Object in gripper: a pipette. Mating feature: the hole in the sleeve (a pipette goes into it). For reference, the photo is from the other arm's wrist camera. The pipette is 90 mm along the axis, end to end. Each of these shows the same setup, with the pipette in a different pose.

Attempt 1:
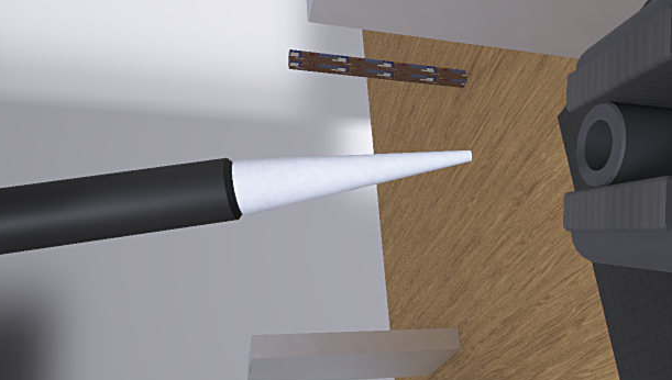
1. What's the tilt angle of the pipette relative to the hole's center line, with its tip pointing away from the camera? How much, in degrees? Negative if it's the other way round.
-10.4

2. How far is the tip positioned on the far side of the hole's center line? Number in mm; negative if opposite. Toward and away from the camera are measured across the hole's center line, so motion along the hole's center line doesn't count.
-6

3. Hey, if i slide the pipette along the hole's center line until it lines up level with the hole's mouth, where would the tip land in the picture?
(616, 165)

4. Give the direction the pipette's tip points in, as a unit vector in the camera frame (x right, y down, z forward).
[0.98, -0.16, 0.12]

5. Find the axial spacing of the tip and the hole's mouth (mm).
24 mm

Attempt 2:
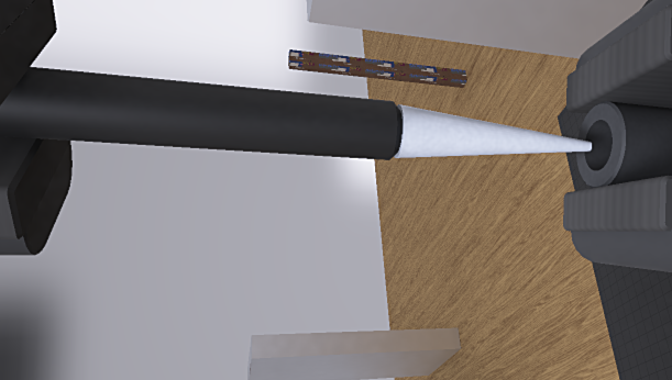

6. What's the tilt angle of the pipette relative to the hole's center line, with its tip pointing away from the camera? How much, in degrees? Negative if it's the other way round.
-0.3

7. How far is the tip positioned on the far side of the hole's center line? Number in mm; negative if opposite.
0

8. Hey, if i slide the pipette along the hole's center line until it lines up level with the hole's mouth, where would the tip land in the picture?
(597, 147)

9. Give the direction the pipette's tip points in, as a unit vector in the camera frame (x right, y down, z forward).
[0.94, 0.01, 0.33]

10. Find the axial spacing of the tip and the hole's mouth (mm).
2 mm

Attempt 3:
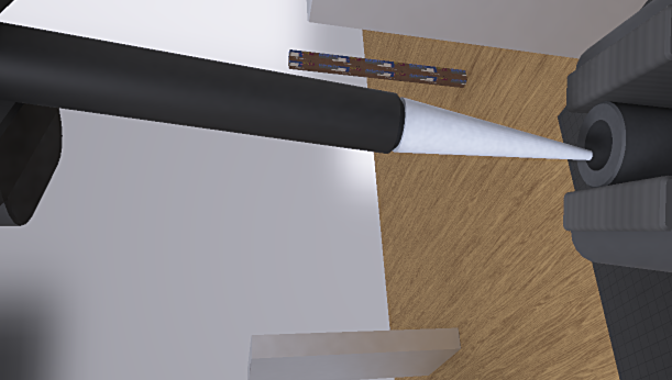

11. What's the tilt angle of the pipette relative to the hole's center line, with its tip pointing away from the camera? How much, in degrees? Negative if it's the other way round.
2.1

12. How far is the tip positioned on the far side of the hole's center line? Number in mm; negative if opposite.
-2

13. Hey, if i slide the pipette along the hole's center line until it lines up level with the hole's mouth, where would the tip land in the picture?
(602, 156)

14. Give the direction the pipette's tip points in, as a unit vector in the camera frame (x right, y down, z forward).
[0.92, 0.08, 0.38]

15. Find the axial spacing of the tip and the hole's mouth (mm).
2 mm

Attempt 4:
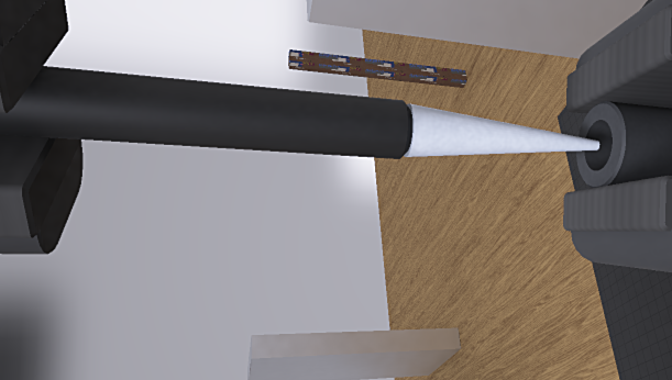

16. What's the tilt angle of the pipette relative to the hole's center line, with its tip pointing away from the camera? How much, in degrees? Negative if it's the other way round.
0.0

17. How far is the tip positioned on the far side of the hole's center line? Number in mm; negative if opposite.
0

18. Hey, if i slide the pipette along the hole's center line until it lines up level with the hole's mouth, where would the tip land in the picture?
(597, 145)

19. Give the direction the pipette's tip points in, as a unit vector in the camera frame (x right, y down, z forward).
[0.94, 0.01, 0.33]

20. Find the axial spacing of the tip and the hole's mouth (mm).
0 mm

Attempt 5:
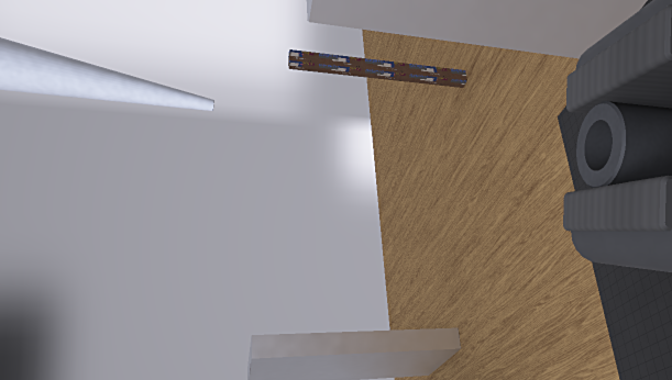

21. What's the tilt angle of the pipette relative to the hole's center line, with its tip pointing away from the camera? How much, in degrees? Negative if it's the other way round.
0.1

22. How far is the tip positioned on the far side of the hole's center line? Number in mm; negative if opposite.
3

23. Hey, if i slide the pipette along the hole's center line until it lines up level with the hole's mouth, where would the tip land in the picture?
(587, 136)

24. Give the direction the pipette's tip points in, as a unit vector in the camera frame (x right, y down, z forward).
[0.93, 0.13, 0.35]

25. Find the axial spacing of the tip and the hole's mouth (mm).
58 mm

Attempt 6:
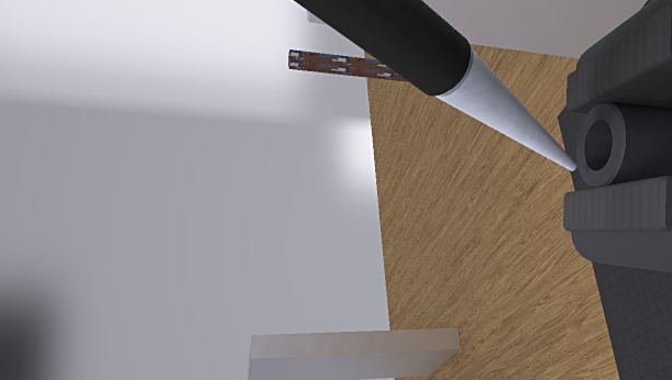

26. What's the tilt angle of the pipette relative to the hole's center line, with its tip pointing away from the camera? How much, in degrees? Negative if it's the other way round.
26.2

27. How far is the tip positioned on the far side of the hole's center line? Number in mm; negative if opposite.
2

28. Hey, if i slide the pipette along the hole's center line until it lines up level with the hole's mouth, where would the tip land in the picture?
(590, 167)

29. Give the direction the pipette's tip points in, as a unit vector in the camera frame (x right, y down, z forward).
[0.63, 0.29, 0.72]

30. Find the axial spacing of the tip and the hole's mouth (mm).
3 mm

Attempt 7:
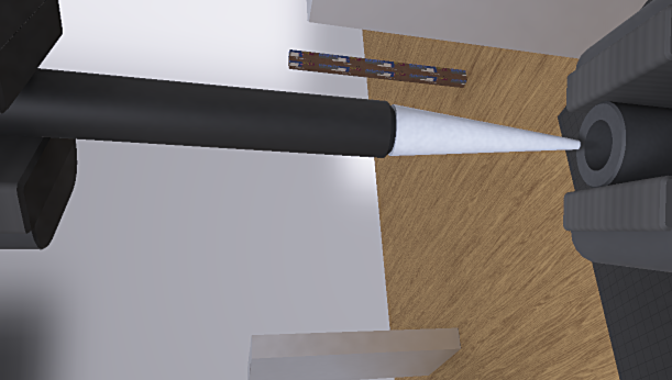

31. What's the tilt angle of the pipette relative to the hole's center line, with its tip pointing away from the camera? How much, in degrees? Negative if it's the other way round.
-0.1

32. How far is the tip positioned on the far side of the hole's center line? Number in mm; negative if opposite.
3

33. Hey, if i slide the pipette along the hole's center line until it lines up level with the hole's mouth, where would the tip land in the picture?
(586, 145)

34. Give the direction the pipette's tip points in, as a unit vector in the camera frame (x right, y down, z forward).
[0.94, 0.01, 0.33]

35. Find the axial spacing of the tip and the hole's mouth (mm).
2 mm

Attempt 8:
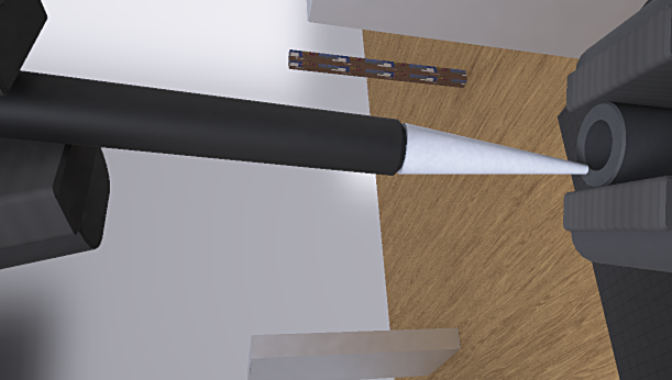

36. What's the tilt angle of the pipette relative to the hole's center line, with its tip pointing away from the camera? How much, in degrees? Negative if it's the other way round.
-0.6

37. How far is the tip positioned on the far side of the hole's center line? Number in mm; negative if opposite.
3

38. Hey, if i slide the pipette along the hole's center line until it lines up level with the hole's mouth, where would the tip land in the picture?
(586, 169)

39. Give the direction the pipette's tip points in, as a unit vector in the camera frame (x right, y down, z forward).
[0.94, 0.06, 0.33]

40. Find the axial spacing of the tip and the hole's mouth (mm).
0 mm
